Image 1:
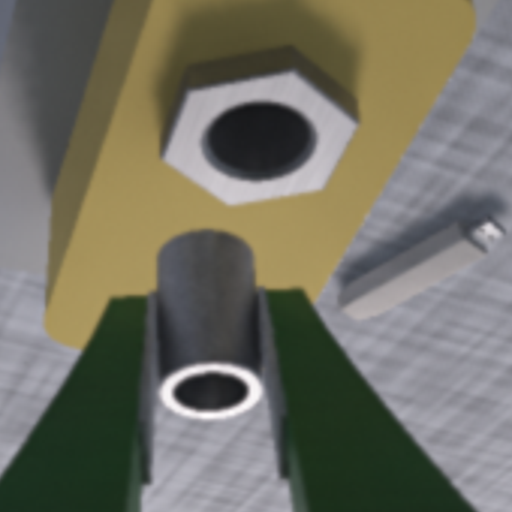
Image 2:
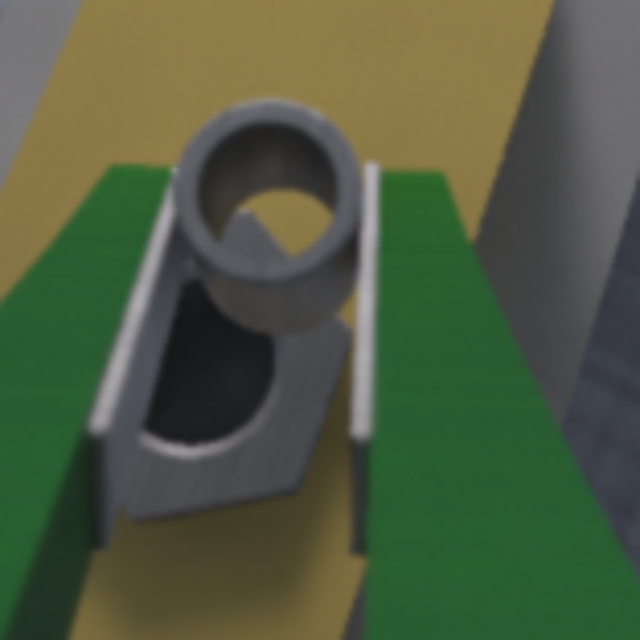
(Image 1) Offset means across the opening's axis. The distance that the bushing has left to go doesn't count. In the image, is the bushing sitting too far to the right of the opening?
No

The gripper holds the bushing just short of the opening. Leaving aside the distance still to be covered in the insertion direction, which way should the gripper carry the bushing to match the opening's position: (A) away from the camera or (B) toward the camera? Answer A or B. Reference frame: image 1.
B
